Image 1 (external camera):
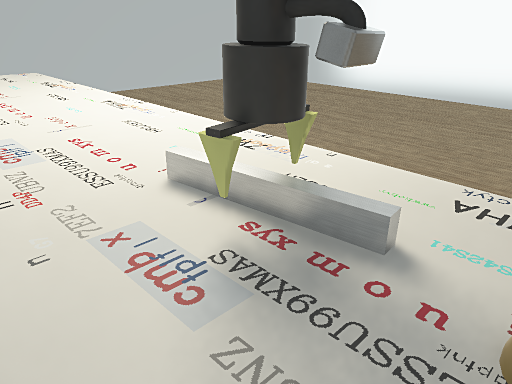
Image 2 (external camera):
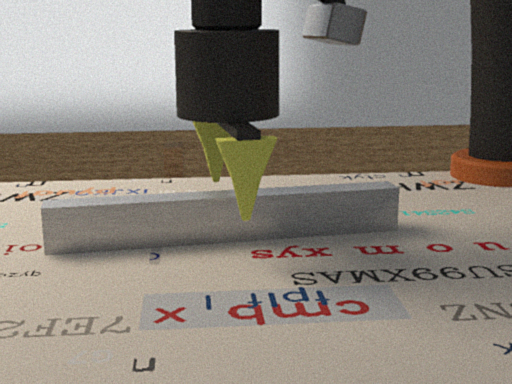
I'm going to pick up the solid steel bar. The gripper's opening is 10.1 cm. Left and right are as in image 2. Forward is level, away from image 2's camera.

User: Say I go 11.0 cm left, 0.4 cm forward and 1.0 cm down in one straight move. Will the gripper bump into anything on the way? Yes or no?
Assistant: No
